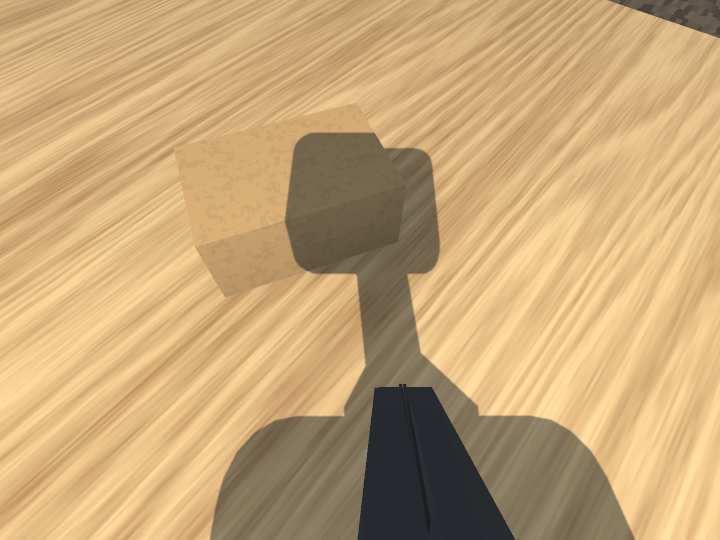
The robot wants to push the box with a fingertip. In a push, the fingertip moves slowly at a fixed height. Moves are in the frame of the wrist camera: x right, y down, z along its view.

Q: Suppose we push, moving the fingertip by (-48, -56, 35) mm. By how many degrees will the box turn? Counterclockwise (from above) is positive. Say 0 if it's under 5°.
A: -40

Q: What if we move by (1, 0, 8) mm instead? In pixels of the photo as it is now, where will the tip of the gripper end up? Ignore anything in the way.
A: (401, 401)
